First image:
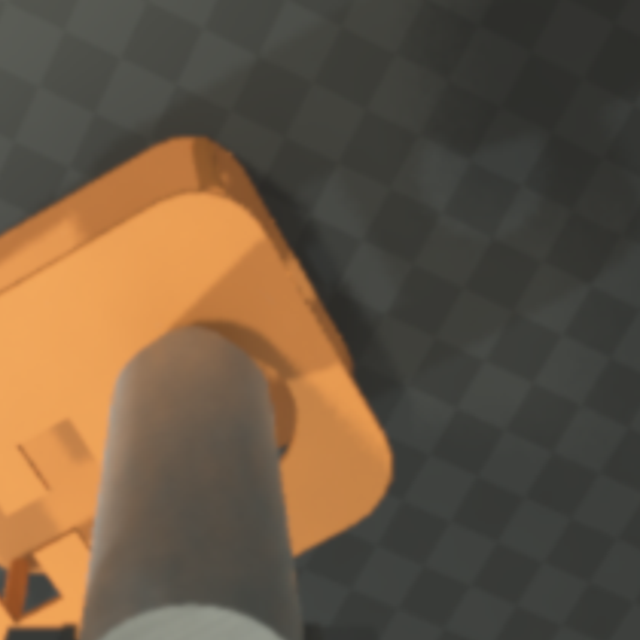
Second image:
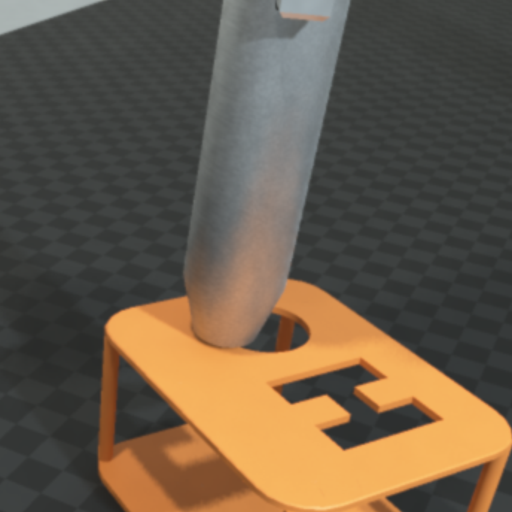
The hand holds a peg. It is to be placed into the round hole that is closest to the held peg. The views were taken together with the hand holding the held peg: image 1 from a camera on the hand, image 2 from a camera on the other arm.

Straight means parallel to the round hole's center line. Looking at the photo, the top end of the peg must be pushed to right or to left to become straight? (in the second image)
left
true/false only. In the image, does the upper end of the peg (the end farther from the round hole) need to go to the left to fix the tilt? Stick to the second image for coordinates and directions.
true
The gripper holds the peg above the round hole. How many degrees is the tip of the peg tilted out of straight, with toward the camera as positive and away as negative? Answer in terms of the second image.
-2°
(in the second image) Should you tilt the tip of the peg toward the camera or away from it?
toward
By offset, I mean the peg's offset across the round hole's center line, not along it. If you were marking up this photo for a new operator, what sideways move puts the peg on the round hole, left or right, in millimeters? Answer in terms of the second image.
Right, 10.9 mm
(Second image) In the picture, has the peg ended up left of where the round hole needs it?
Yes
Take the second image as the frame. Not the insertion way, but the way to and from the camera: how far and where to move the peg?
8.3 mm farther from the camera
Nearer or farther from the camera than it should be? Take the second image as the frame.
nearer
